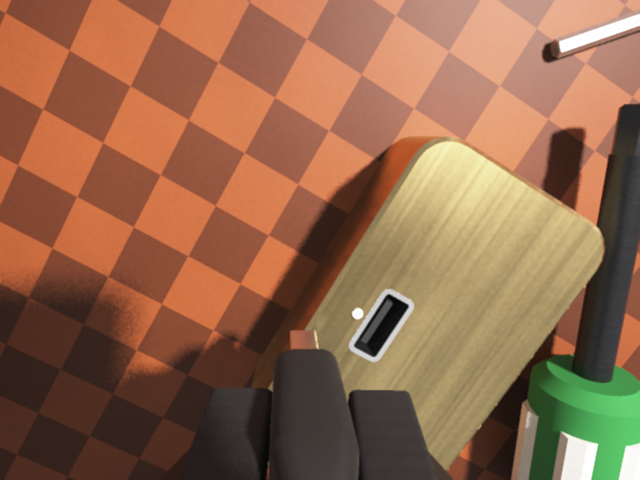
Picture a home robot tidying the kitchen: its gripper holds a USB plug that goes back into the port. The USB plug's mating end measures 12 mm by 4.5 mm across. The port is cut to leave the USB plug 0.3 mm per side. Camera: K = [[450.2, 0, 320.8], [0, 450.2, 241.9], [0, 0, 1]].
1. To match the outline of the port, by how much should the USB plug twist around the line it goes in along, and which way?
Clockwise, 29°.
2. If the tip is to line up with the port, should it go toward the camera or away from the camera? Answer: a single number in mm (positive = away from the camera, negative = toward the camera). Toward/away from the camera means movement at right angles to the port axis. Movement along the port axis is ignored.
-0.6
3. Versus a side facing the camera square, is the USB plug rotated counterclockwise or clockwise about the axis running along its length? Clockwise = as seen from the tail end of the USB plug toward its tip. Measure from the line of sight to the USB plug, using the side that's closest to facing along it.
clockwise
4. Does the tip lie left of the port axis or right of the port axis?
left
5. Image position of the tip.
(302, 361)
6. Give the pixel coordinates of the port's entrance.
(381, 326)
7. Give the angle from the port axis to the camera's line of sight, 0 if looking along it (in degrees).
26°
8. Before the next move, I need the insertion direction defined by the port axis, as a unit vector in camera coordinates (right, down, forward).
[-0.04, -0.23, 0.97]
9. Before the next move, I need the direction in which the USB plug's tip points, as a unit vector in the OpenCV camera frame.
[-0.08, -0.21, 0.98]
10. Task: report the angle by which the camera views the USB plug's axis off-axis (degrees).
27°
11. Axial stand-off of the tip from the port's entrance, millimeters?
6.4 mm
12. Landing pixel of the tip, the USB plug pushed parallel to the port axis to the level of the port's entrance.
(302, 345)
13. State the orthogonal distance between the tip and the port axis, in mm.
15.6 mm
